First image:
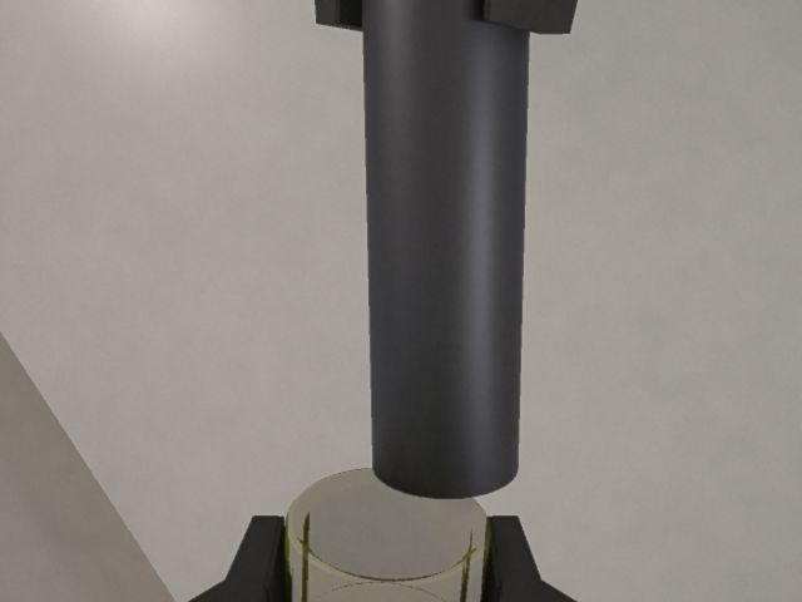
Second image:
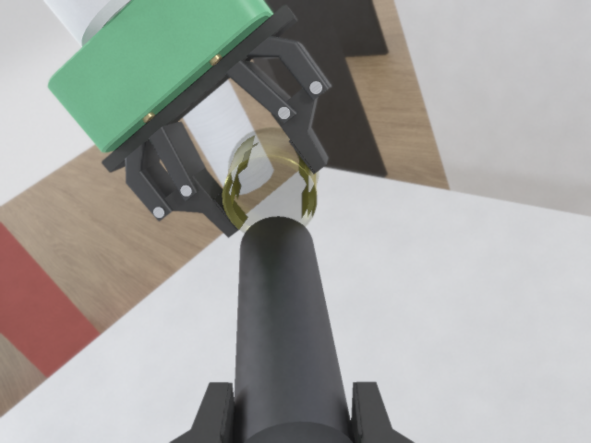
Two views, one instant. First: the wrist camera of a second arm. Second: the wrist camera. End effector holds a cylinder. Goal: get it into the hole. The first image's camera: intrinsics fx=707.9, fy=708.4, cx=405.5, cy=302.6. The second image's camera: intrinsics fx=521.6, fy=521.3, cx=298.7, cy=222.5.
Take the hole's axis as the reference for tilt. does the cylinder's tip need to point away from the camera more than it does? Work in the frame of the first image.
yes
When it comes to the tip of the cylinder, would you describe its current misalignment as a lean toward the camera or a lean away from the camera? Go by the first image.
Toward
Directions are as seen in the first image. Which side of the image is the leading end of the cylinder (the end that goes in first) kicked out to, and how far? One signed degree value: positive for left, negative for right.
-4.1°
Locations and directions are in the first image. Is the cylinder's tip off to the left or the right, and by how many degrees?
The right, 4.1°
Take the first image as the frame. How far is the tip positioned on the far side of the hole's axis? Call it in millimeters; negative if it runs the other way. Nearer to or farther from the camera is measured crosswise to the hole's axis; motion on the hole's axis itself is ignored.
19.1
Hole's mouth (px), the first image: (388, 517)
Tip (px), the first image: (444, 463)
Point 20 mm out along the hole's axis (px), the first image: (394, 417)
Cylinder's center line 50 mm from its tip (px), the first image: (445, 225)
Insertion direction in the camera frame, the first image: [-0.06, 0.96, 0.27]
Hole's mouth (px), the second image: (269, 200)
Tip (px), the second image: (277, 249)
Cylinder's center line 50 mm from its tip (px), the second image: (283, 326)
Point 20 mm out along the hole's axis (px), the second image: (266, 223)
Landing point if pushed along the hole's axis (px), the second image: (277, 247)
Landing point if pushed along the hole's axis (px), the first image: (444, 470)
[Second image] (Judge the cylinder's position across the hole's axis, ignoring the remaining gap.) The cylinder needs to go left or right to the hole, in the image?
Left
